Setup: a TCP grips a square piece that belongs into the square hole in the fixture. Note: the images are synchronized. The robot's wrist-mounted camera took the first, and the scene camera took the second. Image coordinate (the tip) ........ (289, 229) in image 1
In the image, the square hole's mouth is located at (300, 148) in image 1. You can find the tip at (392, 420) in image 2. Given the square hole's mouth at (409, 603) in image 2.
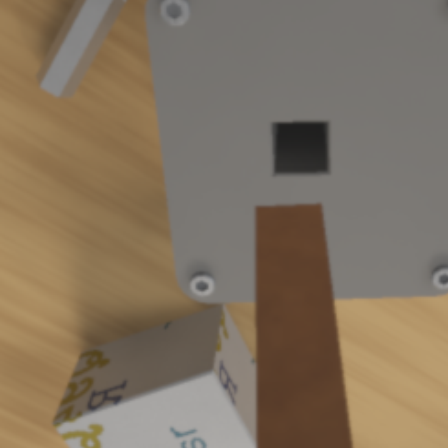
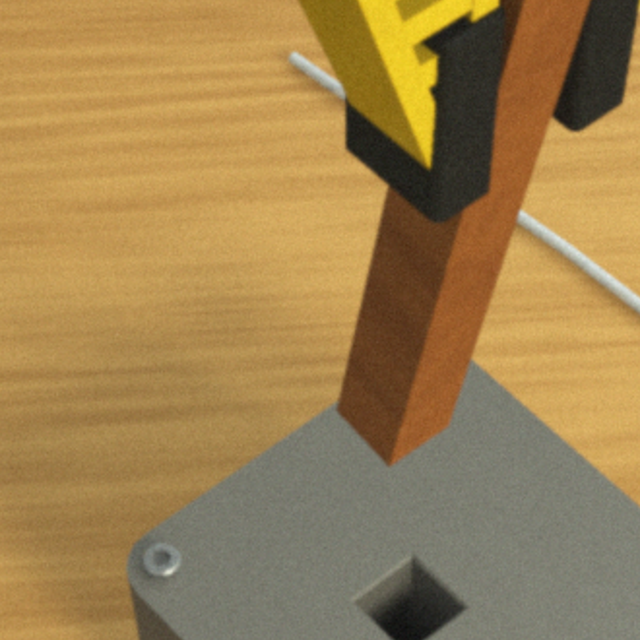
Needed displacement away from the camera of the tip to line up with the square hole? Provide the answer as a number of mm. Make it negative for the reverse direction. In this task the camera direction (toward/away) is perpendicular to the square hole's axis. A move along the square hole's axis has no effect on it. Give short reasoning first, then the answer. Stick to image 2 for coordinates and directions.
Image 2: tip at (392, 420), square hole at (409, 603)
Image 1: tip at (289, 229), square hole at (300, 148)
Let g be the gap along the axis, d the offset away from image 2's camera, and s the offset to the right in image 2
s ≈ -3.3 mm
In image 2 it looks 21.9 mm out along the axis: 0.53 g + 0.85 d + 0.01 s = 21.9
In image 1 it looks 12.2 mm out along the axis: 0.38 g - 0.68 d + 0.63 s = 12.2
Solving: g = 39.6 mm, d = 1.1 mm
So: -1.1
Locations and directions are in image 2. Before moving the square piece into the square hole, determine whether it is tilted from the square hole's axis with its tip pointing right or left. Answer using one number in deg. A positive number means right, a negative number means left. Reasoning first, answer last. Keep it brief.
Tip at (392, 420)
30 mm back along its center line: (435, 267)
If it were straight, that would be at (398, 247)
The difference has a component of 37.7 px right
At about 9.41 px/mm, that's 37.7 / 9.41 = 4.0 mm
Its back end leans asin(4.0 / 30) = 8° that way, so its tip points left
So: -8
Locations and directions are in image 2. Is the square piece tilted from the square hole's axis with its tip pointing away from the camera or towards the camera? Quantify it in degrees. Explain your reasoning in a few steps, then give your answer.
Tip at (392, 420)
30 mm back along its center line: (435, 267)
If it were straight, that would be at (398, 247)
The difference has a component of 16.1 px towards the camera
At about 7.16 px/mm, that's 16.1 / 7.16 = 2.2 mm
Its back end leans asin(2.2 / 30) = 4° that way, so its tip points away from the camera
So: 4° away
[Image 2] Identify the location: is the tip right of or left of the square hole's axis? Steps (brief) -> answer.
Tip at (392, 420), square hole at (409, 603)
Gap along the axis ≈ 39.7 mm
Pushed straight in, it lands at (386, 596)
Its miss has a component of 23.8 px left
Scale that way ≈ 7.24 px/mm
Offset = 23.8 / 7.24 = 3.3 mm
So: Left
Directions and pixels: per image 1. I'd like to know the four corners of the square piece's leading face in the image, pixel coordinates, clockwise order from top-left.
(255, 204), (321, 201), (322, 253), (258, 256)
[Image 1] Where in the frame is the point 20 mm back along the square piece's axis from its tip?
(295, 322)
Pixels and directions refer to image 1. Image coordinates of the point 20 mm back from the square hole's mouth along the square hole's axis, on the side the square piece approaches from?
(300, 191)
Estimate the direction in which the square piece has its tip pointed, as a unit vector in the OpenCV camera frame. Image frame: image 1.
[-0.11, -0.59, 0.80]
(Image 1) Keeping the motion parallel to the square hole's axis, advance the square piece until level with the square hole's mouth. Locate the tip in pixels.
(291, 134)
